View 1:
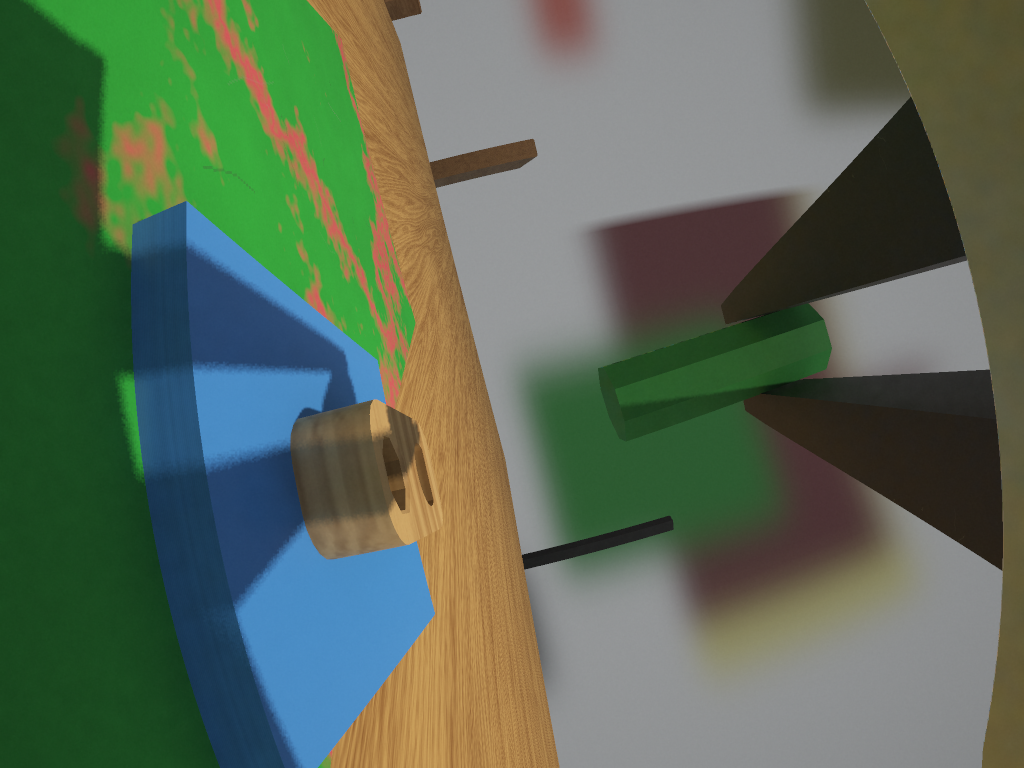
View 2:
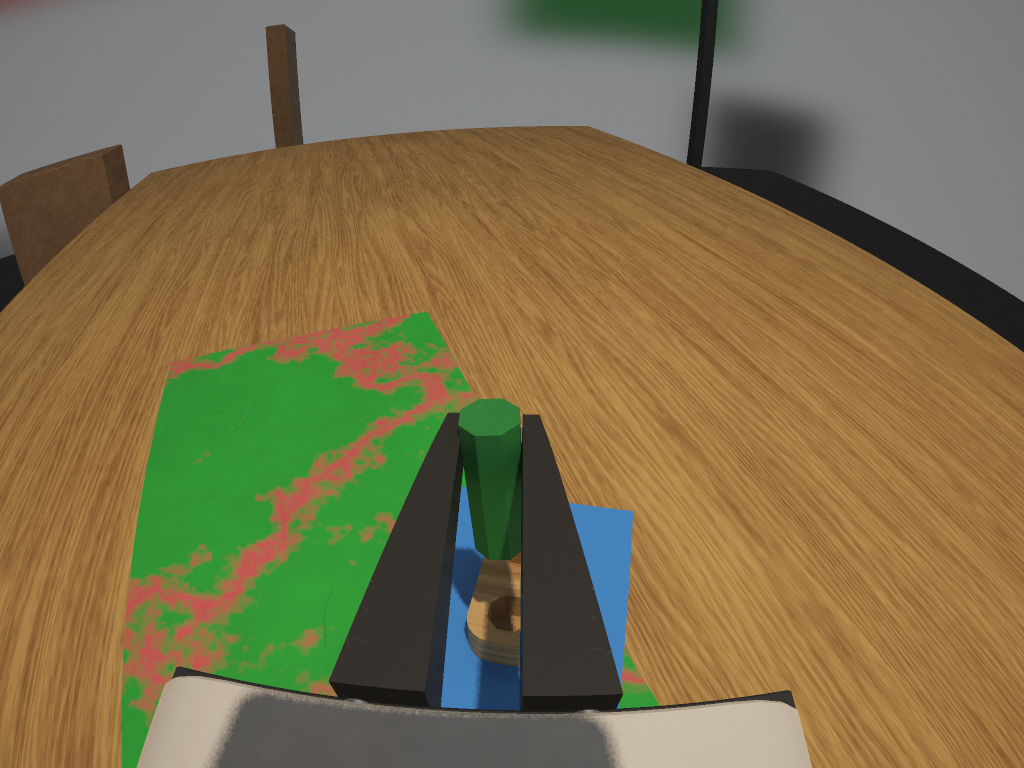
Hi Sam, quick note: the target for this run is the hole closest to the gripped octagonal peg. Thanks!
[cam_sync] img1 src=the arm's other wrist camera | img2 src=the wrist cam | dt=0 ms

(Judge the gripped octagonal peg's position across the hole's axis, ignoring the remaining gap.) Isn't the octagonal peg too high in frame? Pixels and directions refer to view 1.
Yes
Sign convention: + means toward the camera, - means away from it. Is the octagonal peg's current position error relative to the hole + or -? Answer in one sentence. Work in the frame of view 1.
The error is +.
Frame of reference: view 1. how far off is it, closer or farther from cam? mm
closer, 2.7 mm
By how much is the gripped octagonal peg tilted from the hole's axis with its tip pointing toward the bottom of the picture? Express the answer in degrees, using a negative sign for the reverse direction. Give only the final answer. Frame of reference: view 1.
4
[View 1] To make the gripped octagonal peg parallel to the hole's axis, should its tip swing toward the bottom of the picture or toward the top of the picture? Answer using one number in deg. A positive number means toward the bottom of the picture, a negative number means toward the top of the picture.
-4
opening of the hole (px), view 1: (397, 472)
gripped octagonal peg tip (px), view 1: (611, 404)
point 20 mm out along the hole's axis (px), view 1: (492, 449)
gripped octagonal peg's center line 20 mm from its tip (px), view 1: (702, 373)
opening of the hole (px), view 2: (509, 611)
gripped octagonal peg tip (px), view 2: (500, 540)
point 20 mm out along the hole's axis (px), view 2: (510, 581)
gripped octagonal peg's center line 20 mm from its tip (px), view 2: (496, 494)
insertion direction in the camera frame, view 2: [-0.02, 0.82, 0.57]
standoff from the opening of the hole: 45.0 mm
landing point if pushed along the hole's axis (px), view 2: (500, 617)
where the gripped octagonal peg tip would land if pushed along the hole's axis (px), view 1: (390, 458)
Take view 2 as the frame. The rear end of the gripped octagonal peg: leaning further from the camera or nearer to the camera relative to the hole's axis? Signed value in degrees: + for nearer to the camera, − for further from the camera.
-1
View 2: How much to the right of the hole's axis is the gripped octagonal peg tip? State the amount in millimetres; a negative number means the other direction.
-3.3
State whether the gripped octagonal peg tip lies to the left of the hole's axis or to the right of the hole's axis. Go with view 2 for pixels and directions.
left
